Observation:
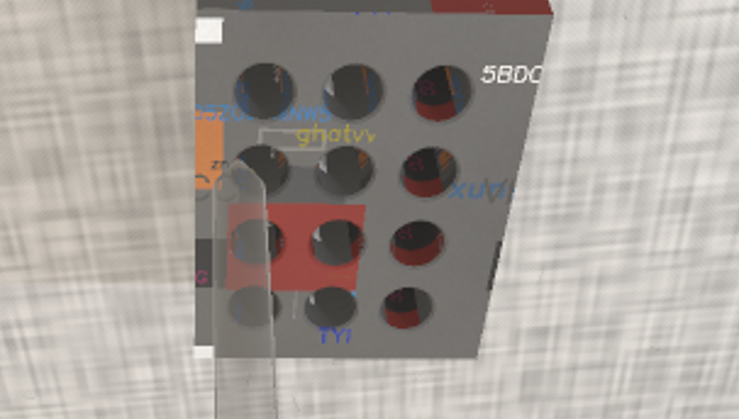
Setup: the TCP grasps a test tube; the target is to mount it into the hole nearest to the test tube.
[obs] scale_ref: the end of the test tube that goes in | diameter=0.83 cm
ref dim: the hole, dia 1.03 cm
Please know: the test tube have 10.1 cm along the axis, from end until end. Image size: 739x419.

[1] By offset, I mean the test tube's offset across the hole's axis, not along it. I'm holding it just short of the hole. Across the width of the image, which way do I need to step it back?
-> To the right.
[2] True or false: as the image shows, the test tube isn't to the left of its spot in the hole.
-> False
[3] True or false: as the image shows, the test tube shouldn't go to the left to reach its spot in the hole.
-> True
